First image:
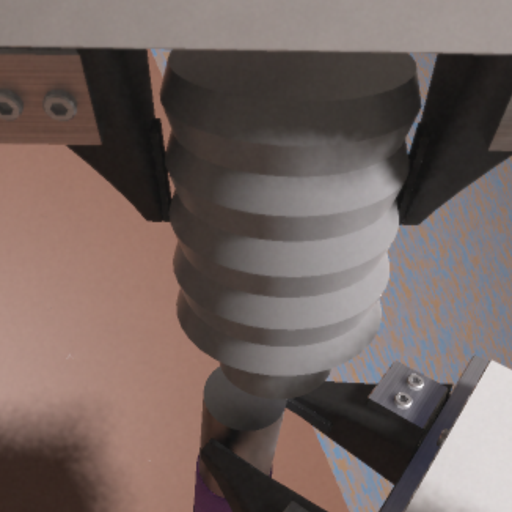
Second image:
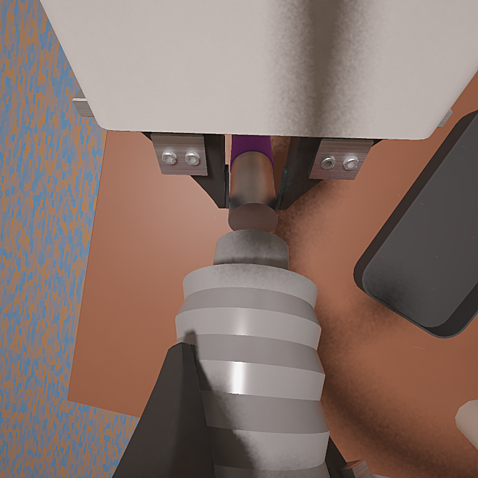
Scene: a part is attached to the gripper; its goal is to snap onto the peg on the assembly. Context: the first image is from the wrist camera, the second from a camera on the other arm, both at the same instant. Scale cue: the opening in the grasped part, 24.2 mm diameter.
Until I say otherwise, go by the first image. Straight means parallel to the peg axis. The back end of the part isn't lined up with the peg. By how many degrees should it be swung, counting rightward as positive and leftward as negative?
+5.6°
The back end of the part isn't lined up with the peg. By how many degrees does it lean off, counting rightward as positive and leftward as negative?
-5.6°
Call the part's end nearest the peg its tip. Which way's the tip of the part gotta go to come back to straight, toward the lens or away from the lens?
Away
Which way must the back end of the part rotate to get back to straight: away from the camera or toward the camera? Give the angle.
Toward the camera, 6.9°
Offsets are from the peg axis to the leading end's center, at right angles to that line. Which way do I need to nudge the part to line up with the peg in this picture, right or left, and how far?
Left, 6 mm
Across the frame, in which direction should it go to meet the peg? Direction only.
left
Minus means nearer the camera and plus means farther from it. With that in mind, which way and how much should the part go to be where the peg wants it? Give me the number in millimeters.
+2 mm
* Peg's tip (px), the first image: (245, 393)
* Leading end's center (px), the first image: (275, 356)
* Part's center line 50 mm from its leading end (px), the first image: (285, 178)
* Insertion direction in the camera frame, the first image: [-0.09, 0.72, 0.69]
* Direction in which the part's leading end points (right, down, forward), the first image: [-0.01, 0.81, 0.59]
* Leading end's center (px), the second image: (251, 248)
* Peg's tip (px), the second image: (253, 221)
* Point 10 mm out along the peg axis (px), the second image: (253, 237)
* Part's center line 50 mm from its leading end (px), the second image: (242, 396)
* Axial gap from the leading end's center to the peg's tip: 21 mm
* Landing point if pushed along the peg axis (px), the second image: (251, 211)
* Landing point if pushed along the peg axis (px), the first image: (266, 403)
